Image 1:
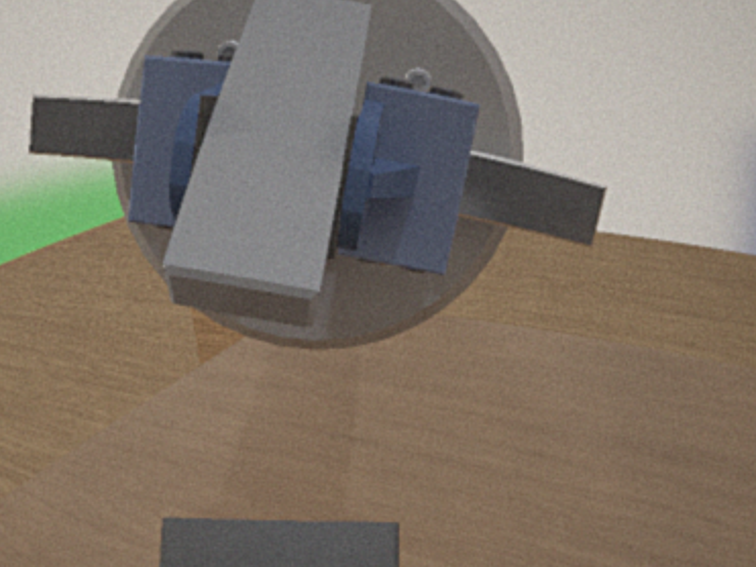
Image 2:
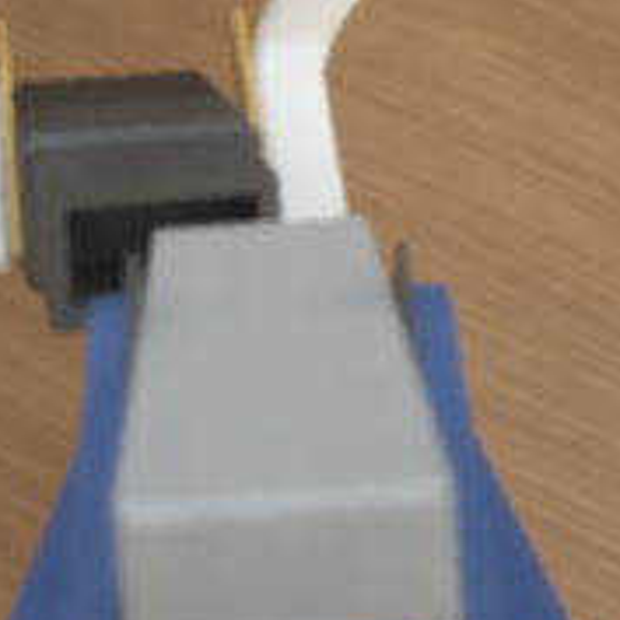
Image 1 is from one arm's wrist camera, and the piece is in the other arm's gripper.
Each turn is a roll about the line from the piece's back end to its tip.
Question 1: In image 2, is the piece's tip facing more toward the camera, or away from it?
away
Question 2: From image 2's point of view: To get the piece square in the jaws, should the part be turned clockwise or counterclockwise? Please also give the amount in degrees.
2° clockwise
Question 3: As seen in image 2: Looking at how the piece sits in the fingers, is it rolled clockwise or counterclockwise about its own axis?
counterclockwise
